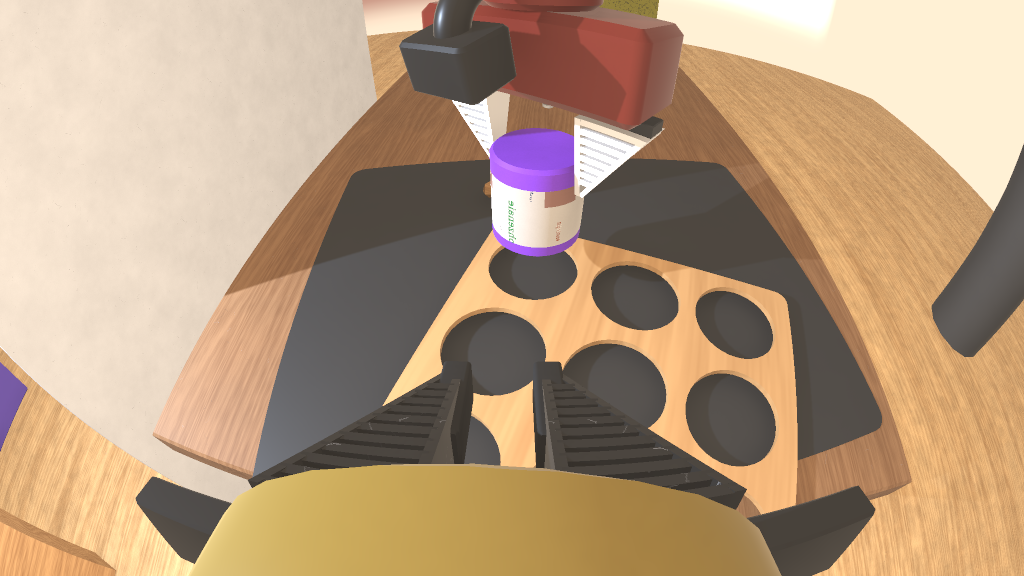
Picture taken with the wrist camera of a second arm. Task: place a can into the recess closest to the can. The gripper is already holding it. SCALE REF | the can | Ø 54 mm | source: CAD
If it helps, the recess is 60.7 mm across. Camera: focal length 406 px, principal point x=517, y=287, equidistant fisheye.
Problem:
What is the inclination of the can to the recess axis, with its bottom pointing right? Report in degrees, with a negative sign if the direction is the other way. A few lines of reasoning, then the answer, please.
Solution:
Bottom at x=536, y=229
50 mm back along its center line: x=539, y=159
If it were straight, that would be at x=539, y=159
The difference has a component of 0.0 px right
At about 1.83 px/mm, that's 0.0 / 1.83 = 0.0 mm
Its rear end leans asin(0.0 / 50) = 0° that way
Answer: 0
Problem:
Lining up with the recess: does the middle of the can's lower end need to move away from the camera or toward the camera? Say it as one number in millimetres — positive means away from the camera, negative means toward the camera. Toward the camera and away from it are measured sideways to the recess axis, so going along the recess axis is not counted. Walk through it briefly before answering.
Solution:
Bottom at x=536, y=229, recess at x=533, y=266
Gap along the axis ≈ 31.0 mm
Pushed straight in, it lands at x=534, y=265
Its miss has a component of 1.0 px away from the camera
Scale that way ≈ 1.03 px/mm
Offset = 1.0 / 1.03 = 1.0 mm
Answer: -1.0
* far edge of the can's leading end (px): x=537, y=206
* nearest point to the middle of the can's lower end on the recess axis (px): x=534, y=230
